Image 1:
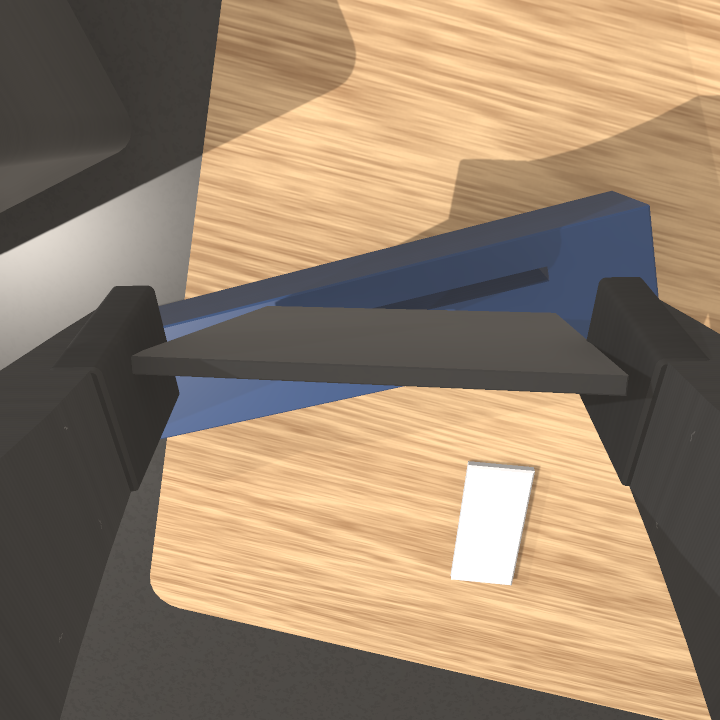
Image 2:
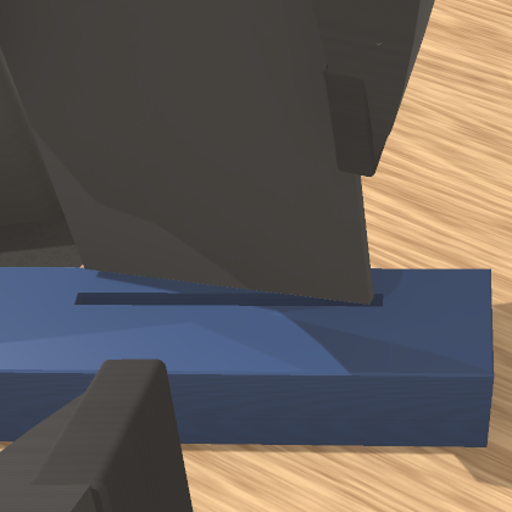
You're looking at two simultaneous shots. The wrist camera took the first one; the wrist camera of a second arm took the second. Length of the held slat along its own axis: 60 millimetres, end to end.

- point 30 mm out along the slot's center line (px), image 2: (197, 185)
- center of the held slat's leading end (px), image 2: (223, 283)
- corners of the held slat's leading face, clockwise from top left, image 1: (268, 305), (554, 312), (553, 324), (268, 316)
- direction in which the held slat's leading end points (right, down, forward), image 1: [0.16, -0.20, 0.97]
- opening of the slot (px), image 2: (228, 299)
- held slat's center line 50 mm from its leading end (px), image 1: (372, 359)
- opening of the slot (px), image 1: (405, 307)
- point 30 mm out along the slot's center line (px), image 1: (405, 356)

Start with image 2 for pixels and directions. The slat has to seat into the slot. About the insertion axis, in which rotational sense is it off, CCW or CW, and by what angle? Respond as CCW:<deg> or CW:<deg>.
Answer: CW:14

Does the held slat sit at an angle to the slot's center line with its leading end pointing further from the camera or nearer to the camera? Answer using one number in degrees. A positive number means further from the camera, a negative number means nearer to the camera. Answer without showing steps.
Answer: -12
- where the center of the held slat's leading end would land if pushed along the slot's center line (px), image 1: (405, 308)
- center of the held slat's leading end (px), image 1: (405, 314)
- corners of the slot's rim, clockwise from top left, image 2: (78, 292), (383, 293), (382, 306), (74, 304)
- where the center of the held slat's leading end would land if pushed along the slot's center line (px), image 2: (228, 299)
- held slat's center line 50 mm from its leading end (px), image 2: (160, 28)
